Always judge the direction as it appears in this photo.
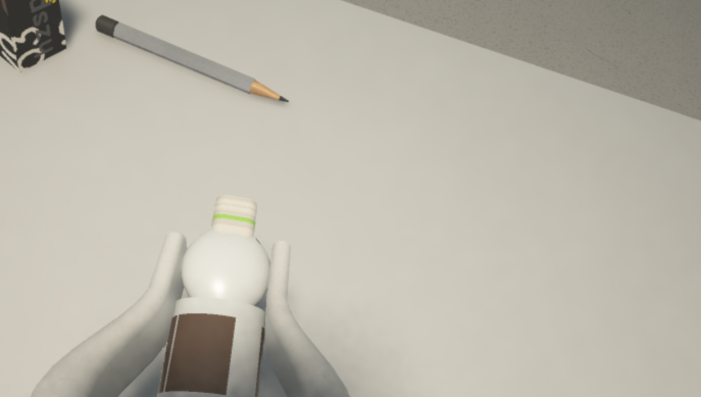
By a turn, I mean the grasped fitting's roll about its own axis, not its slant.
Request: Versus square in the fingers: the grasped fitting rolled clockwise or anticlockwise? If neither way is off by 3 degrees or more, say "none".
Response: clockwise
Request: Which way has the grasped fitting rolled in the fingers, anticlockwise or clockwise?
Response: clockwise
